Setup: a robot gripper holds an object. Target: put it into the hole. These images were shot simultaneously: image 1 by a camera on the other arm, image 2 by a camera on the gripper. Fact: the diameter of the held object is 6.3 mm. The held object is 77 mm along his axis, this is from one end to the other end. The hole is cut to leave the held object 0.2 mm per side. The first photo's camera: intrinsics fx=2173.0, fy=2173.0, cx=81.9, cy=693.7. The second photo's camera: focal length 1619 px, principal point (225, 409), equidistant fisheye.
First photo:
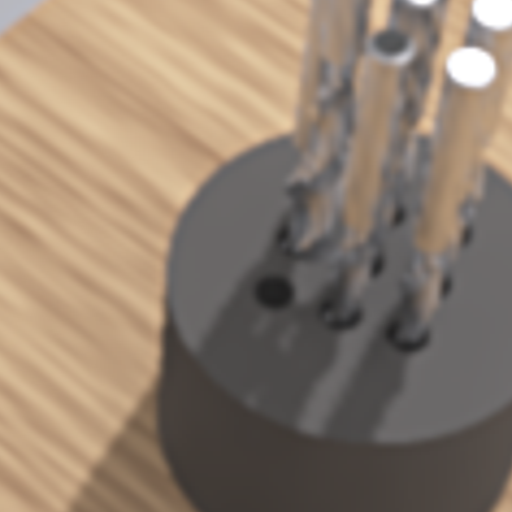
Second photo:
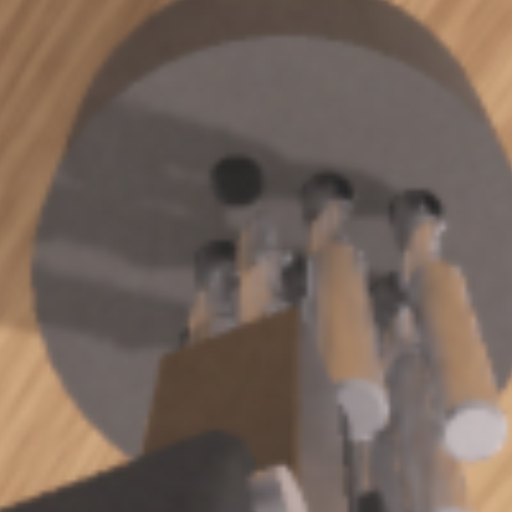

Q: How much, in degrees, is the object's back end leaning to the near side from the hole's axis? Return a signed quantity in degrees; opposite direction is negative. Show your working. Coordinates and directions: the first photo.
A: If it were straight, the object would be seen about 39° from end-on
It's seen about 40° from end-on
Its back end leans 40 - 39 = 1° to the far side, so its leading end points to the near side
Answer: -1

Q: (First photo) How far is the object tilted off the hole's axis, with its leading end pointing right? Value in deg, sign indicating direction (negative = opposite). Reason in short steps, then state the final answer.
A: Leading end at (311, 255)
50 mm back along its center line: (348, 8)
If it were straight, that would be at (350, 13)
The difference has a component of 3.0 px left
At about 7.56 px/mm, that's 3.0 / 7.56 = 0.4 mm
Its back end leans asin(0.4 / 50) = 0° that way
Answer: 0

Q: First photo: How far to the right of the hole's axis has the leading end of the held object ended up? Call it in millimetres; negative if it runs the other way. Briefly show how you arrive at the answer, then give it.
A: Leading end at (311, 255), hole at (274, 292)
Gap along the axis ≈ 6.5 mm
Pushed straight in, it lands at (307, 281)
Its miss has a component of 31.1 px right
Scale that way ≈ 6.45 px/mm
Offset = 31.1 / 6.45 = 4.8 mm
Answer: 4.8

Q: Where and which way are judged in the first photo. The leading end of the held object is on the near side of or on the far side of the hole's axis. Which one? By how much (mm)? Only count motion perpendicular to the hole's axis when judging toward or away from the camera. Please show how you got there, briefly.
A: The first photo: leading end at (311, 255), hole at (274, 292)
The second photo: leading end at (262, 237), hole at (237, 181)
Let g be the gap along the axis, d the offset away from the first photo's camera, and s the offset to the right in the first photo
s ≈ 4.8 mm
In the first photo it looks 6.2 mm out along the axis: 0.62 g + 0.78 d - 0.01 s = 6.2
In the second photo it looks 3.2 mm across the axis (right is positive): 1.0 d + 0.07 s = 3.2
Solving: g = 6.5 mm, d = 2.9 mm
Answer: far side, 2.9 mm
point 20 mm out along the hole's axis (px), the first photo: (286, 207)
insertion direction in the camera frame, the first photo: [-0.01, 0.46, 0.89]
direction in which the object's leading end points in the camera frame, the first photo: [0.00, 0.48, 0.88]
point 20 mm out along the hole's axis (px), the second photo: (235, 240)
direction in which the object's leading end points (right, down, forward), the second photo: [0.00, -0.44, 0.90]
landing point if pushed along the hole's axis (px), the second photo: (262, 218)
